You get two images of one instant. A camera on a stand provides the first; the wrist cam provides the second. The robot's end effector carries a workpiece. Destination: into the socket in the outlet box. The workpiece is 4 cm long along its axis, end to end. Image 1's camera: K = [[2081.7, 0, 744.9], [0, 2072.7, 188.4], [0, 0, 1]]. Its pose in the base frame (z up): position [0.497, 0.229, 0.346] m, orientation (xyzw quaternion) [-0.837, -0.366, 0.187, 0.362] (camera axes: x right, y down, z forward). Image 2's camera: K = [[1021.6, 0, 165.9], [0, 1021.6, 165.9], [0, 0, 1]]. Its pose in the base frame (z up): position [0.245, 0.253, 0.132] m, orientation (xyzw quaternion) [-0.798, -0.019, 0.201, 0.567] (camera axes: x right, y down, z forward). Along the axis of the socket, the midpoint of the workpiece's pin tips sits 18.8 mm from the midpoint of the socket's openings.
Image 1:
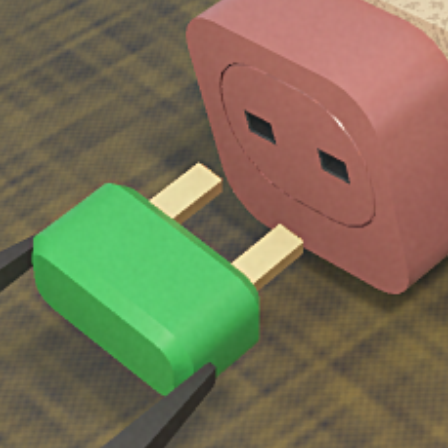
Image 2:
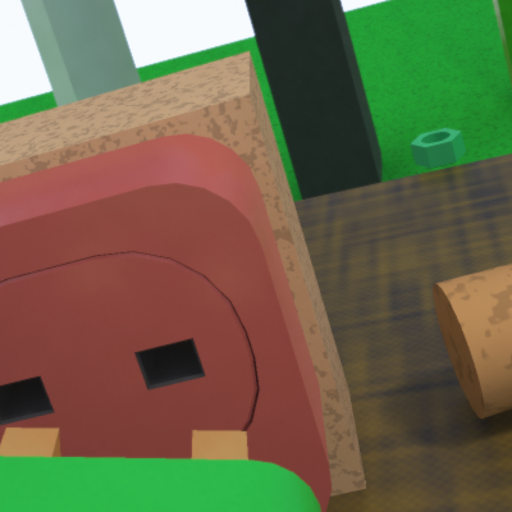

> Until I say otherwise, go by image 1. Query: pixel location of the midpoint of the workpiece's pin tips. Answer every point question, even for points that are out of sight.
(252,206)
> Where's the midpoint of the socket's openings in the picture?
(296,146)
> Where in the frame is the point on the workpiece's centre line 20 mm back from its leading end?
(178,265)
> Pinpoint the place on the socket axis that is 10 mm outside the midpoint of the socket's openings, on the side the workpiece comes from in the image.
(260,172)
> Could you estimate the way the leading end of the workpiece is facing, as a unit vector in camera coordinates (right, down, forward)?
[0.58, -0.57, 0.58]
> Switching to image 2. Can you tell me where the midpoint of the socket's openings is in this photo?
(93,382)
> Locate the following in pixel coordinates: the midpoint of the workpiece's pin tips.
(126,441)
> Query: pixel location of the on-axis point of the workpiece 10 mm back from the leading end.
(119,493)
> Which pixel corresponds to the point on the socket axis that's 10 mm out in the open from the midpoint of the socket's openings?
(82,422)
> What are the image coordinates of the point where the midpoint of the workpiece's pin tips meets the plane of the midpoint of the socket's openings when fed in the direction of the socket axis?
(142,363)
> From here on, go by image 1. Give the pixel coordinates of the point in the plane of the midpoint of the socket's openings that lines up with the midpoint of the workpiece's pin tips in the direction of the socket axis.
(320,155)
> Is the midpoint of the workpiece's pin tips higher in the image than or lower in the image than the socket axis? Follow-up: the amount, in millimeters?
lower, 4 mm
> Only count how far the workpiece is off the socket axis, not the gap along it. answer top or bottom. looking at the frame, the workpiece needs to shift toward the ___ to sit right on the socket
top
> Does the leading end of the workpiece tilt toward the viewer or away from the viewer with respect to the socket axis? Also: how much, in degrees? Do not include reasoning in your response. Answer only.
away, 1.2°
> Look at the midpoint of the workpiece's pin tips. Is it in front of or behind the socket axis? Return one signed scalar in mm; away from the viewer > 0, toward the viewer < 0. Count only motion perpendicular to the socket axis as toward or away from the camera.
-6
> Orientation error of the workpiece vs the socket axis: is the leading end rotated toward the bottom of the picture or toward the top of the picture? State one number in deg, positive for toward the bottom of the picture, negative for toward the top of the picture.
-1.6
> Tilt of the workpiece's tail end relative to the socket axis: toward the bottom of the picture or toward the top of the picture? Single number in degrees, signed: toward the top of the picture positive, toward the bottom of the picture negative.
-1.6
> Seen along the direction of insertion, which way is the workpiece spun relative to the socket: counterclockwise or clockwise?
It's spun clockwise.
